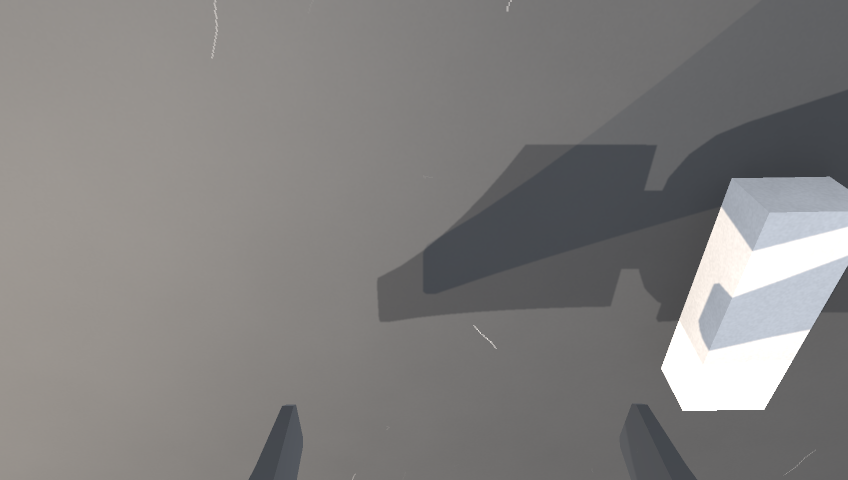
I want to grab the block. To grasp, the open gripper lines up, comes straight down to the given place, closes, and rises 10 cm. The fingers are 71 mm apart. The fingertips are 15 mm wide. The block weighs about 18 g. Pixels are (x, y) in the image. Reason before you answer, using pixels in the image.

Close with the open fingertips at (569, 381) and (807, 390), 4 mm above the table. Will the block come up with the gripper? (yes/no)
Way in: clear.
The fingers overlap it by 10 mm from their tips.
Width at the pads: 21 mm
Once gripped, the pads press on it head-on.
Weight: about 18 g
Center of mass: (749, 304), 30 mm horizontally from the middle of where it's gripped
The pads can hold that.
Answer: yes
